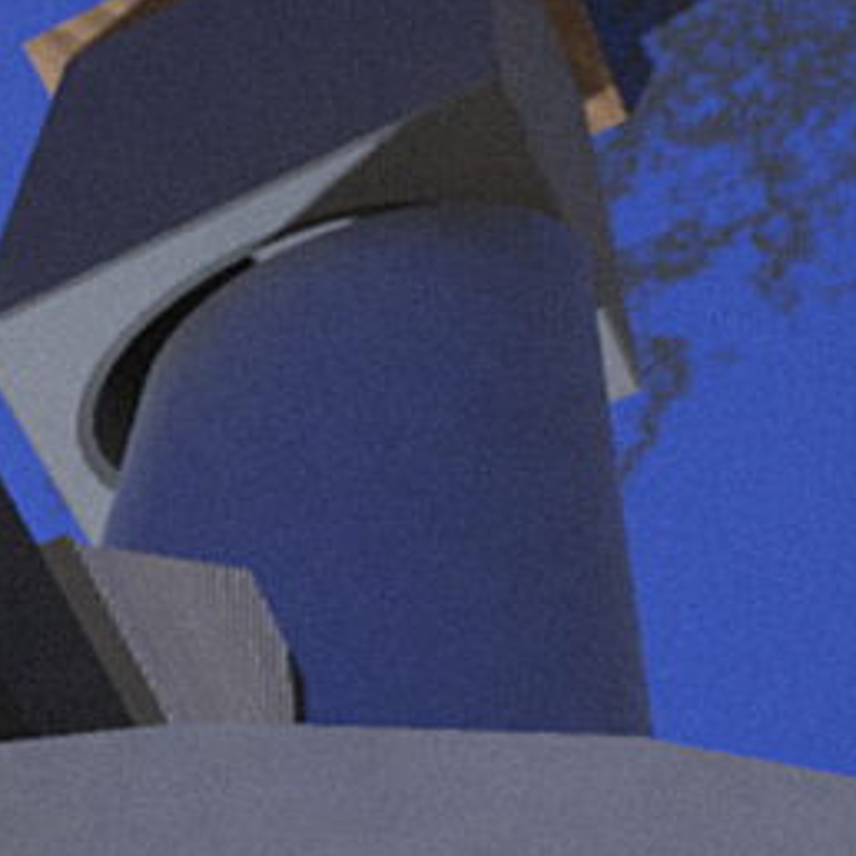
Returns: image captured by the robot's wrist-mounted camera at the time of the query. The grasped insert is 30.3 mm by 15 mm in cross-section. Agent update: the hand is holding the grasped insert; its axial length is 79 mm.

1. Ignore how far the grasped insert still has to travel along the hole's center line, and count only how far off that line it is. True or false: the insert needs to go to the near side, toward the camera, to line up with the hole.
False

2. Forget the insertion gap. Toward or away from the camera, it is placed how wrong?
Too much toward the camera

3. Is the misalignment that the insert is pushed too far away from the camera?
No

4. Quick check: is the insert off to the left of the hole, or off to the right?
It's off to the right.

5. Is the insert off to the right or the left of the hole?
It's off to the right.

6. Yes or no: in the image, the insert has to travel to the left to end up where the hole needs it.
Yes

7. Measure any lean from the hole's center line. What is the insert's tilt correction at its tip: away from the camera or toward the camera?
The tip needs 2° toward the camera.

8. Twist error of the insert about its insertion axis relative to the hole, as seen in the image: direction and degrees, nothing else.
clockwise 3°

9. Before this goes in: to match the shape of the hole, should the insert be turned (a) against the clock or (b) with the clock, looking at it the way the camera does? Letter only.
a
